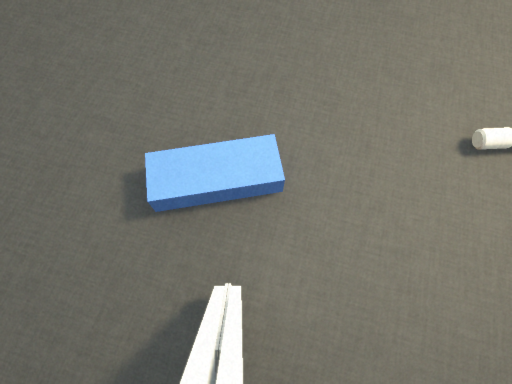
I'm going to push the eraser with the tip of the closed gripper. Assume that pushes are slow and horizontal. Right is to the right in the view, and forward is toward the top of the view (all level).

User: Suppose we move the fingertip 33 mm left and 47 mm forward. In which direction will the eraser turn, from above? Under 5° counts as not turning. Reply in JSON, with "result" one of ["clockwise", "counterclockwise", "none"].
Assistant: {"result": "clockwise"}
